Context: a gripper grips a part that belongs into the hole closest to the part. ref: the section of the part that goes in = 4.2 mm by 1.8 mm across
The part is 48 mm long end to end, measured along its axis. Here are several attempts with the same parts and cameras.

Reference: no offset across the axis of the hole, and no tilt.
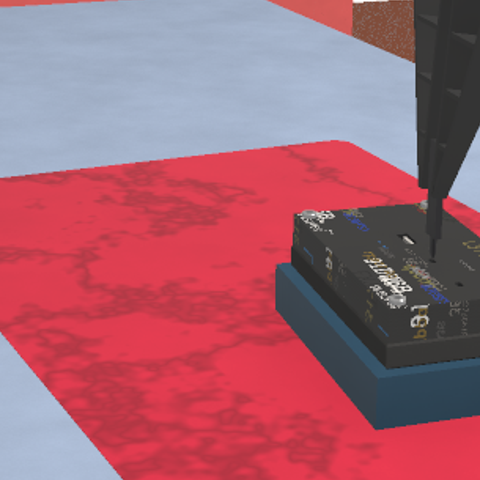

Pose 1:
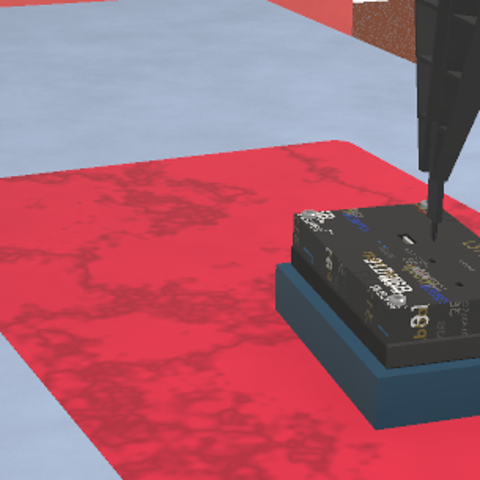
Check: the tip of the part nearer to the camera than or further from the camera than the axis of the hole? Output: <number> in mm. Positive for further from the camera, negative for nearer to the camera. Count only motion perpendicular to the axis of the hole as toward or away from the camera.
0
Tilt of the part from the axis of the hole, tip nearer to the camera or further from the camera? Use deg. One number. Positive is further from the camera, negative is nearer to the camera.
0
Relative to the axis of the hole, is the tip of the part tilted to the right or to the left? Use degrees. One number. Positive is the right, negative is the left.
0
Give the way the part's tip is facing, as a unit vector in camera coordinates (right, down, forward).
[-0.05, 0.94, 0.35]

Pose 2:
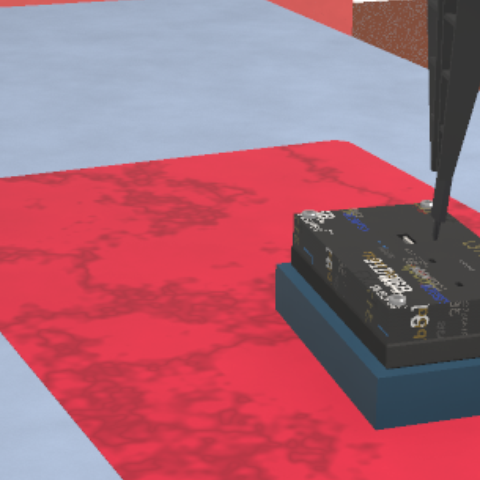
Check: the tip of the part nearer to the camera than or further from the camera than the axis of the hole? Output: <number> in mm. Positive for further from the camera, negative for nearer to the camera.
4
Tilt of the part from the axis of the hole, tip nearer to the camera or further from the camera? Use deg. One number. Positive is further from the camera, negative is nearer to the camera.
-2
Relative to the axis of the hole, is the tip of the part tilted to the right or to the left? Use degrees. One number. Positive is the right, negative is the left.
-6
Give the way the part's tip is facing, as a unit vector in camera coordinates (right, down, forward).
[-0.15, 0.94, 0.32]

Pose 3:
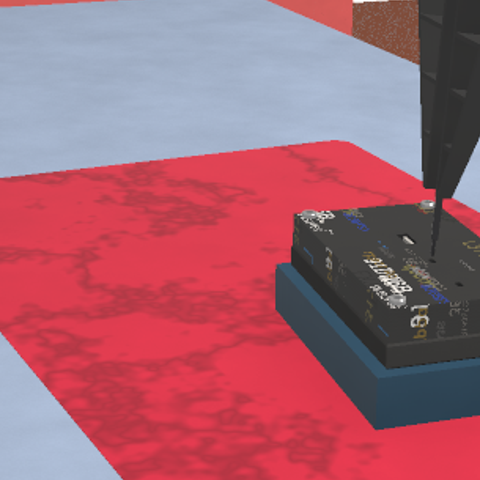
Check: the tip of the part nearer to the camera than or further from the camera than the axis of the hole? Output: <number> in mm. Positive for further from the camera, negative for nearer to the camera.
0
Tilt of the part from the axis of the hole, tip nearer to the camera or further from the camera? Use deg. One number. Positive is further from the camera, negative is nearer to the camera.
2
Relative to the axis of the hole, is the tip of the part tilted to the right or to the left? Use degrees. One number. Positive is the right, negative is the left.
-3
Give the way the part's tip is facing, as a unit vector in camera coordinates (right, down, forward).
[-0.11, 0.91, 0.39]

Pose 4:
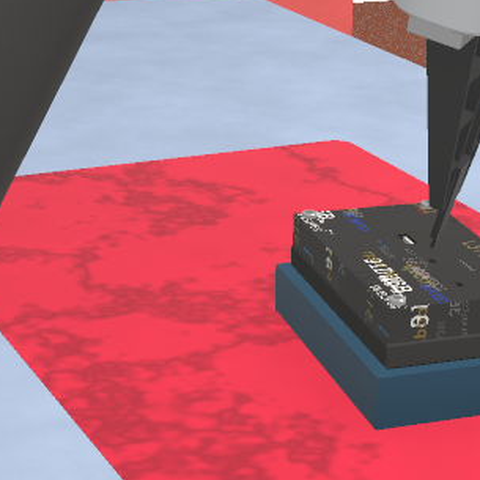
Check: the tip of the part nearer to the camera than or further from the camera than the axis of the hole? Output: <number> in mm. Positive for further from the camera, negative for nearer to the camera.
-1
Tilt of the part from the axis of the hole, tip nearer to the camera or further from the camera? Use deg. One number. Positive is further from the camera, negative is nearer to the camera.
26
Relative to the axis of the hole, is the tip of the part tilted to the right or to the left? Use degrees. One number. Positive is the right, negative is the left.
-12
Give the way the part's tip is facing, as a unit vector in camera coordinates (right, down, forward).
[-0.24, 0.66, 0.71]

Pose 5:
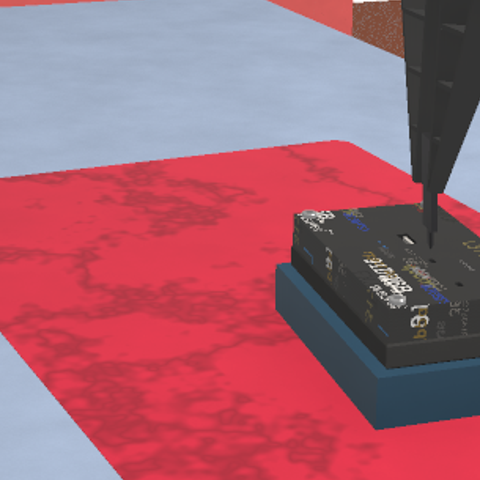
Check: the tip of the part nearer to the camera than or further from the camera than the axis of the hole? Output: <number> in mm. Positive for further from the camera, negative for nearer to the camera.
-1
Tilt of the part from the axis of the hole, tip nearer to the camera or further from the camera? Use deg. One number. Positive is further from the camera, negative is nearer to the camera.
7
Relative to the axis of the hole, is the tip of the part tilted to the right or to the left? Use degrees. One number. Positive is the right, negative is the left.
3
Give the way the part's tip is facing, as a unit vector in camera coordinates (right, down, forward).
[0.00, 0.89, 0.46]

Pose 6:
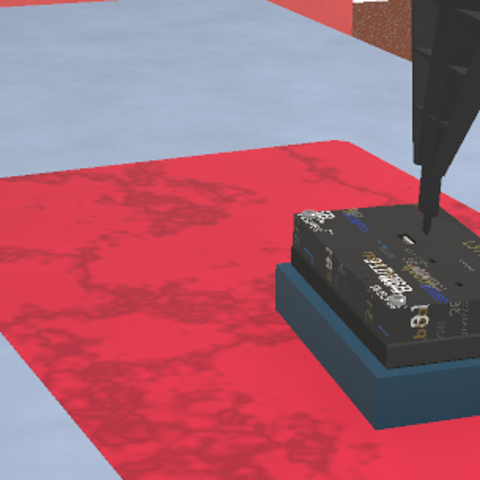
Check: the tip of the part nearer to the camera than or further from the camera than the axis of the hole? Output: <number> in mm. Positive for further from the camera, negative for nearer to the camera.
-1
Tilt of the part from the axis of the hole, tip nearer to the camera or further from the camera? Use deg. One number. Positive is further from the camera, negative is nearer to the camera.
1
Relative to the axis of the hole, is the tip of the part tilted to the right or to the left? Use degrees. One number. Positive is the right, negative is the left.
-2
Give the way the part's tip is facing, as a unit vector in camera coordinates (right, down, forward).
[-0.09, 0.92, 0.37]

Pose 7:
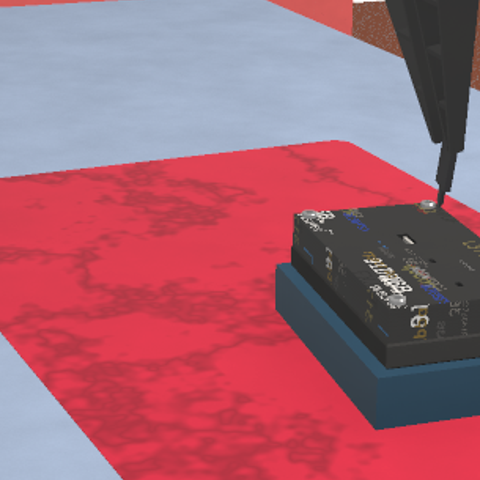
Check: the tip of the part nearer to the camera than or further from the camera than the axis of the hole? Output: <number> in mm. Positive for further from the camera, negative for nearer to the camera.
1
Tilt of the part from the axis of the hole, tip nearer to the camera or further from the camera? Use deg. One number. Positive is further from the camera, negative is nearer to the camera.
12
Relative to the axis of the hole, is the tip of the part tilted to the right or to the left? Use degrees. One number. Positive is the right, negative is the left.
-6
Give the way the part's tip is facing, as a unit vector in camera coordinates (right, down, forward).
[-0.15, 0.82, 0.55]
